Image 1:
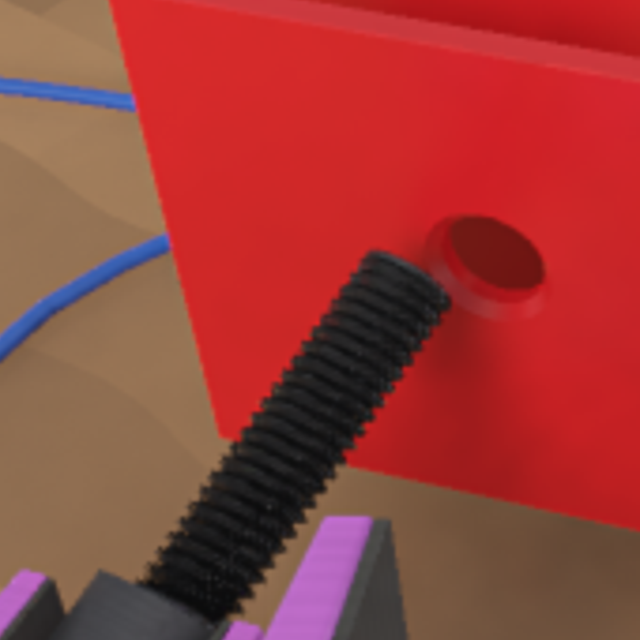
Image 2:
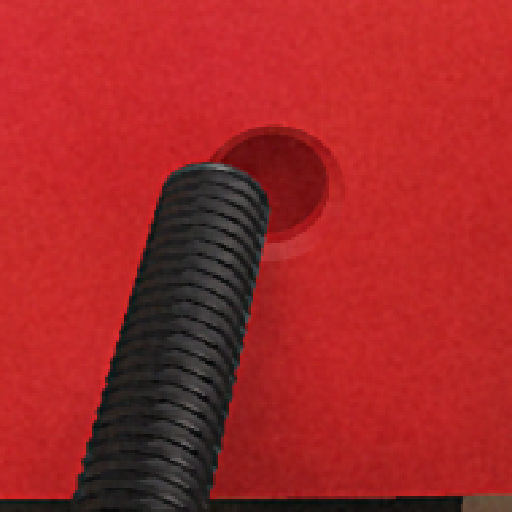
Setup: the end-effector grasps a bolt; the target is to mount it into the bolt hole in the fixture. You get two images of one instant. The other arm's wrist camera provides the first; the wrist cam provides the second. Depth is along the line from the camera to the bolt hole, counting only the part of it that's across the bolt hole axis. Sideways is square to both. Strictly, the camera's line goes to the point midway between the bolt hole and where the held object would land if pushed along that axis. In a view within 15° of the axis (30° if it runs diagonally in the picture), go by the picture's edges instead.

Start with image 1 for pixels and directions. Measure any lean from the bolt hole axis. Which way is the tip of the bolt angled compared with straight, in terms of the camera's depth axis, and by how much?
Toward the camera, 26.1°
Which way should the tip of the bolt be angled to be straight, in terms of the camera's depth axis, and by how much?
Away from the camera, 26.1°
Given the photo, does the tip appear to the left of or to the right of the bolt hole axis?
left
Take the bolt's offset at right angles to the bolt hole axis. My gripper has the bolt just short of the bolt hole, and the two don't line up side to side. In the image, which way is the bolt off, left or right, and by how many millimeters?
Left, 9 mm
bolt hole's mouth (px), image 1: (487,268)
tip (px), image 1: (410,277)
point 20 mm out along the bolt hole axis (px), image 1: (434,349)
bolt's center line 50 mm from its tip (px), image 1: (217,556)
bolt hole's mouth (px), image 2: (271,194)
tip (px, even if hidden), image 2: (215,200)
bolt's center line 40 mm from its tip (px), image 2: (157,436)
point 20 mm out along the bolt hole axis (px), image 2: (288,254)
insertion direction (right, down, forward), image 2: [0.00, -0.50, 0.87]
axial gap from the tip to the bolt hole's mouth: 9 mm
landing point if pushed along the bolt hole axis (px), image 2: (211,176)
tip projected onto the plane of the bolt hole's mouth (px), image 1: (433,244)
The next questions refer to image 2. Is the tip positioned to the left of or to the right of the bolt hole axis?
left
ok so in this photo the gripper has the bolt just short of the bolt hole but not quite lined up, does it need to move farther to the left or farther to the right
farther to the right
